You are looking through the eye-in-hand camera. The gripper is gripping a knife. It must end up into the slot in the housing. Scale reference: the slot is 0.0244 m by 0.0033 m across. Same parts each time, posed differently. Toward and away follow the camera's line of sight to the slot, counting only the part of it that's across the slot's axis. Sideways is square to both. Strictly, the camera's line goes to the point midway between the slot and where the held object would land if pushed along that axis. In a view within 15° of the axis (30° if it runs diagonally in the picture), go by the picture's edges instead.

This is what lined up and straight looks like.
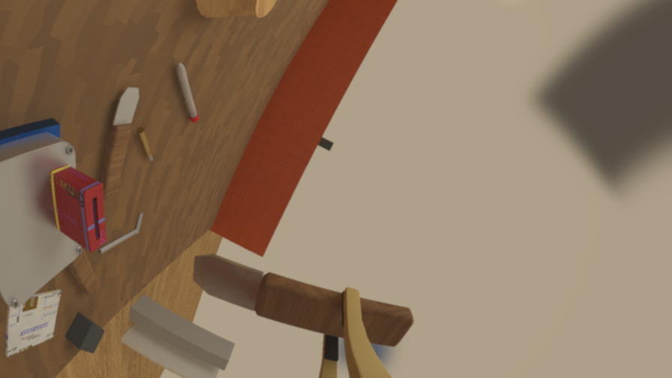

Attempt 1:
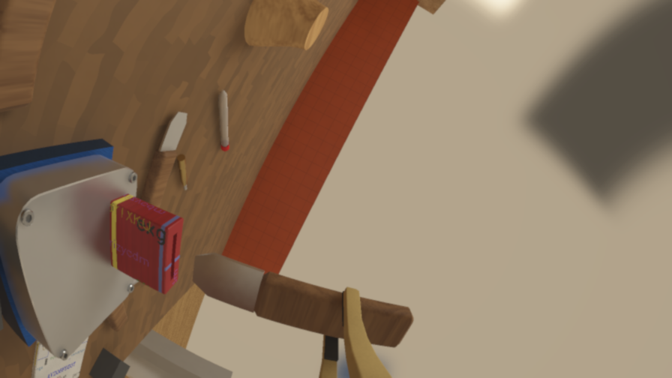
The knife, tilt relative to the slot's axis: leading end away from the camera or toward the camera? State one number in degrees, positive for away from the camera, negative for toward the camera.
0
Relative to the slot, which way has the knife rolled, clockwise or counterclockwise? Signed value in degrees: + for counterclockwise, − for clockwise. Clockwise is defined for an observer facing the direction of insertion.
0

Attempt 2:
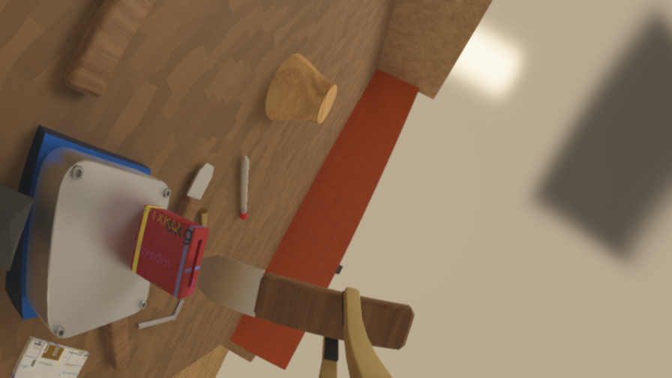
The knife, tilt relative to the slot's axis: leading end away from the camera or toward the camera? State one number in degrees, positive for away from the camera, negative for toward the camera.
-1
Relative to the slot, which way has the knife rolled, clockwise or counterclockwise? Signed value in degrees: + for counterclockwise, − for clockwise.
1
